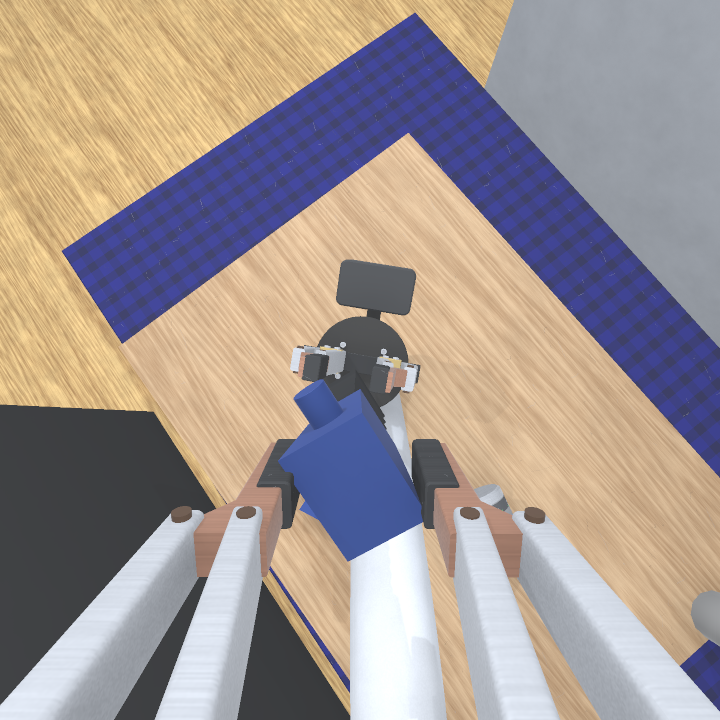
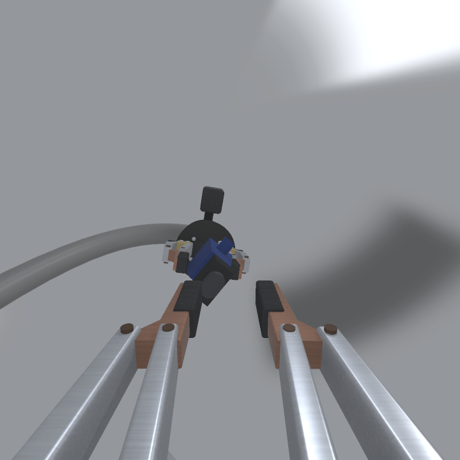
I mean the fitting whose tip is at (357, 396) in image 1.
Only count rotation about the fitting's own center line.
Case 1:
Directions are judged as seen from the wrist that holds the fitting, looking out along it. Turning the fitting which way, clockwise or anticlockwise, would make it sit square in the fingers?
Clockwise
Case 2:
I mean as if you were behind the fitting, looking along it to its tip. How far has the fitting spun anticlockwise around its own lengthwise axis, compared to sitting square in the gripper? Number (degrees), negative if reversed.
31.4
